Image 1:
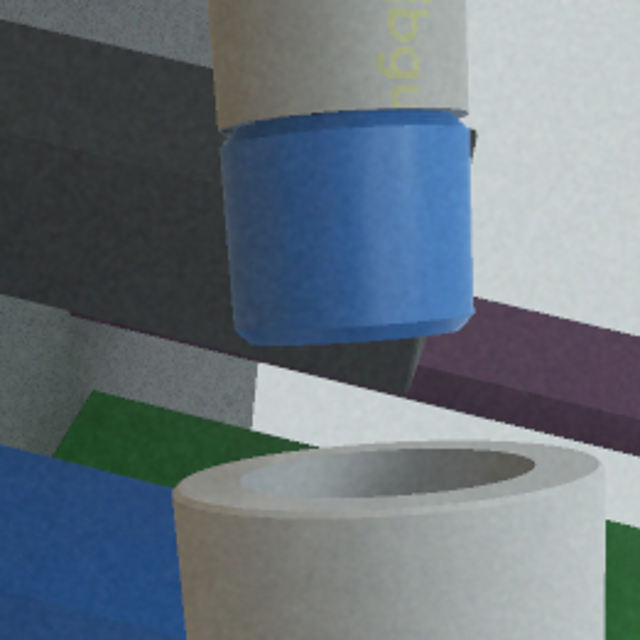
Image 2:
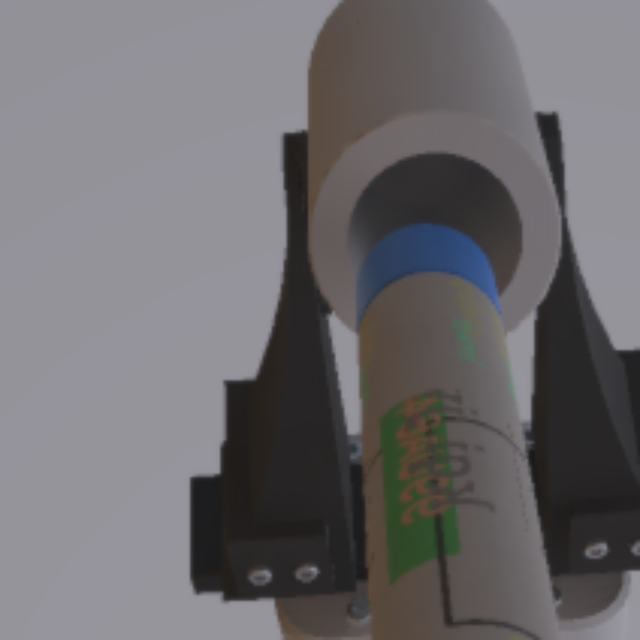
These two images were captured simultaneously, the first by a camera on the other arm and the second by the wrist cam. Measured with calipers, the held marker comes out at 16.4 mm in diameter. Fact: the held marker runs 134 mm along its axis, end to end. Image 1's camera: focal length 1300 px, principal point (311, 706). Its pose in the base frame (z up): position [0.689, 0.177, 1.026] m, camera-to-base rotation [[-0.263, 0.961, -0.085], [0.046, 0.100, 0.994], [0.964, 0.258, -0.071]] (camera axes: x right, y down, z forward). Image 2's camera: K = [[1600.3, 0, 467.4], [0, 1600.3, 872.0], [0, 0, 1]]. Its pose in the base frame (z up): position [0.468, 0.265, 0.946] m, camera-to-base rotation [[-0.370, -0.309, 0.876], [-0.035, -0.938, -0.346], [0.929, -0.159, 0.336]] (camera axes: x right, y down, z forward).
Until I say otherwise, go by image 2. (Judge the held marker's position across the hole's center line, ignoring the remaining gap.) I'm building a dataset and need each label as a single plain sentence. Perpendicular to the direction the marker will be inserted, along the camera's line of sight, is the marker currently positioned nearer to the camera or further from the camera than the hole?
It is positioned further from the camera.
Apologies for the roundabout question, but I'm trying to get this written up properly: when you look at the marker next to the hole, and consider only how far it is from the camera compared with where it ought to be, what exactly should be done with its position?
Move it closer to the camera
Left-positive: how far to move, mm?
-1.9 mm
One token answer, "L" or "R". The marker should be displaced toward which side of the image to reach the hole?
R
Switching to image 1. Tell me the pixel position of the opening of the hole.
(386, 470)
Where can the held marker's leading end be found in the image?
(354, 336)
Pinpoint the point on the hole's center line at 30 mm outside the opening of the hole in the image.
(364, 6)
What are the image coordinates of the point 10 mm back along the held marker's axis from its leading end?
(346, 180)
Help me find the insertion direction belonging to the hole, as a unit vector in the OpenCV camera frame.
[0.07, 0.94, 0.32]
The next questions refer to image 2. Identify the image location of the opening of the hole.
(435, 242)
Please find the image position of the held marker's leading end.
(425, 289)
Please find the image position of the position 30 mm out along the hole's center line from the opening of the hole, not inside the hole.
(450, 360)
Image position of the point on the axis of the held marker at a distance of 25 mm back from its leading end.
(437, 394)
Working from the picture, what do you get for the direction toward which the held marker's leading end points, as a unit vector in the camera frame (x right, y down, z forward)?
[-0.07, -0.70, 0.71]
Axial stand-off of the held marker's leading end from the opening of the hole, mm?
9.6 mm
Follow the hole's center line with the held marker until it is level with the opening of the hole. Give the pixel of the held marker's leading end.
(421, 254)
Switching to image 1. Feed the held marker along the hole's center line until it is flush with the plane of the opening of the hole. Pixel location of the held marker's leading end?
(361, 475)
